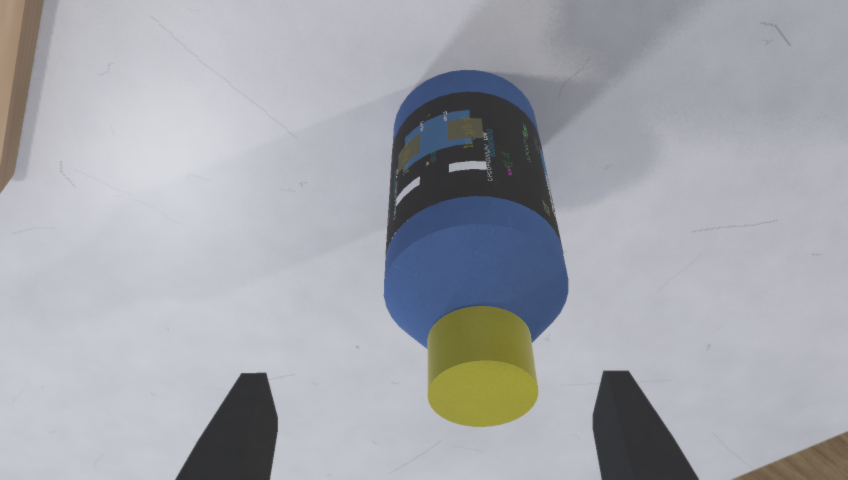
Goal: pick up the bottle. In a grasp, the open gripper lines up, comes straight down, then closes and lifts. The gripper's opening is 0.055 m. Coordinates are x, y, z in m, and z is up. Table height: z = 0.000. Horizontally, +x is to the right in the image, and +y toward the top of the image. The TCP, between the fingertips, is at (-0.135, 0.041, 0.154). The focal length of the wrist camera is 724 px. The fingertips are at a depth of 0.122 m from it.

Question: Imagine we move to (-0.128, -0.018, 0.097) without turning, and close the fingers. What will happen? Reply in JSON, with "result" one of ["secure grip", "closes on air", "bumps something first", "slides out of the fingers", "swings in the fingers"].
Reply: {"result": "secure grip"}

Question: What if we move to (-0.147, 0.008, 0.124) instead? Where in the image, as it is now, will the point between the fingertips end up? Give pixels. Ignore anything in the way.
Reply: (382, 372)

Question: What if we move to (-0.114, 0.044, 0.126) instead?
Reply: (538, 262)

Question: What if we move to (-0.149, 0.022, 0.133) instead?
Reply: (368, 364)

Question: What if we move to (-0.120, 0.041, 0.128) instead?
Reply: (509, 282)

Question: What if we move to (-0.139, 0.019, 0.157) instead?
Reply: (413, 479)

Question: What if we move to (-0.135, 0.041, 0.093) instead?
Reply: (432, 175)

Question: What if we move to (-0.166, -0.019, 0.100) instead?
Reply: (319, 362)
